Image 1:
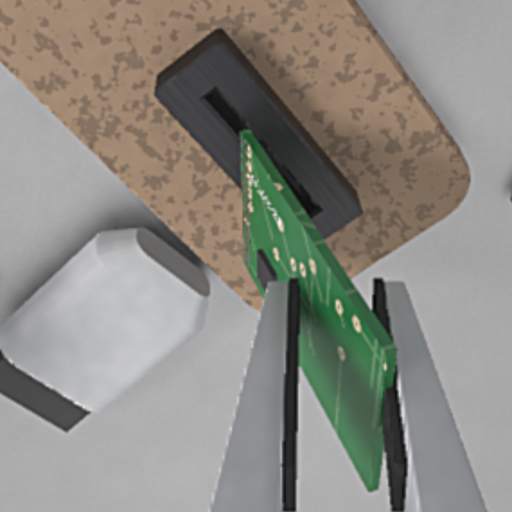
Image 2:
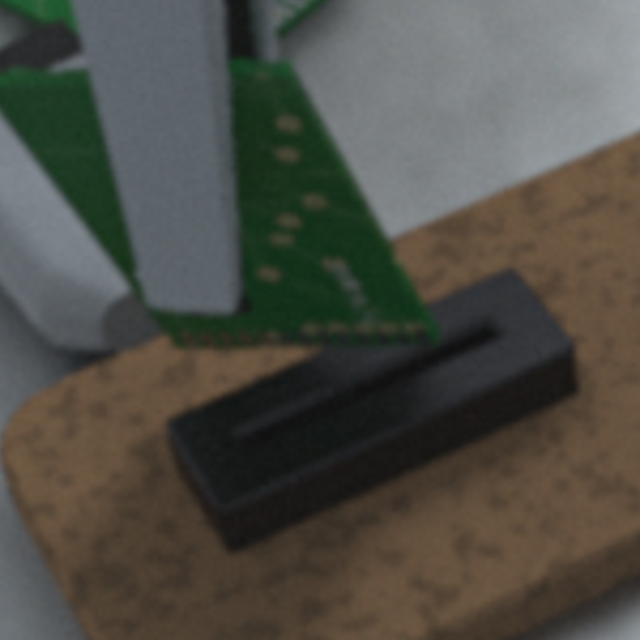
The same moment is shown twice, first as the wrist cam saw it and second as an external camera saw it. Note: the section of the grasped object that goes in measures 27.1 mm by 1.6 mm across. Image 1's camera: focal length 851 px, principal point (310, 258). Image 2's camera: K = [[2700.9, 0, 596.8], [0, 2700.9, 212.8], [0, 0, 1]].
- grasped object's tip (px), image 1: (246, 199)
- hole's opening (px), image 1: (264, 157)
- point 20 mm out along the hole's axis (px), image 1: (271, 220)
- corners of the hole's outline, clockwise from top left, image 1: (204, 99), (215, 91), (318, 209), (308, 217)
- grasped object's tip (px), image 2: (307, 341)
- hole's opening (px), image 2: (371, 381)
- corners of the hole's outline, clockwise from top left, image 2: (239, 431), (489, 319), (500, 333), (248, 446)
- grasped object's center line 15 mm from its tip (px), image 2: (263, 273)
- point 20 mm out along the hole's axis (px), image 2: (348, 239)
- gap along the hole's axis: 1.8 mm
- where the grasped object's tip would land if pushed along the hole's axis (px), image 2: (310, 353)
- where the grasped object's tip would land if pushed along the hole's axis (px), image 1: (245, 194)
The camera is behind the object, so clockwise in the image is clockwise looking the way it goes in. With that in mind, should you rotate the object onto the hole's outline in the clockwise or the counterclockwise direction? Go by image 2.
Rotate it in the counterclockwise direction.
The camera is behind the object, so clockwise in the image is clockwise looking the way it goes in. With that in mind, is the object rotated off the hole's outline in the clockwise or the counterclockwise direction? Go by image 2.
It's rotated off in the clockwise direction.
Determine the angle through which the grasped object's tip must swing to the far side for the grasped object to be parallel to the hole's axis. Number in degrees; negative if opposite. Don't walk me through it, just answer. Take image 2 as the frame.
-15
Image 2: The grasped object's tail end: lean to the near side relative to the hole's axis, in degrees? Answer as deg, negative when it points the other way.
15
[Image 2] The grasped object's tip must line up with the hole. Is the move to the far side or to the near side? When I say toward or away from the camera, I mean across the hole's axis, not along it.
near side
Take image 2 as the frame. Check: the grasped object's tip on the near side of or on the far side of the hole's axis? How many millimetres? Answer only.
far side, 5.2 mm
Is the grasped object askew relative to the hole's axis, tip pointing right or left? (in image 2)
right
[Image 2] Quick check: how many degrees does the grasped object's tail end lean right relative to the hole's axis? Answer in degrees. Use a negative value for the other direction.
-11
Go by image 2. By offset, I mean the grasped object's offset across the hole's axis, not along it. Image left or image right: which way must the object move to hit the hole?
Image right
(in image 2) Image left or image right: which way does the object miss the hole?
Image left
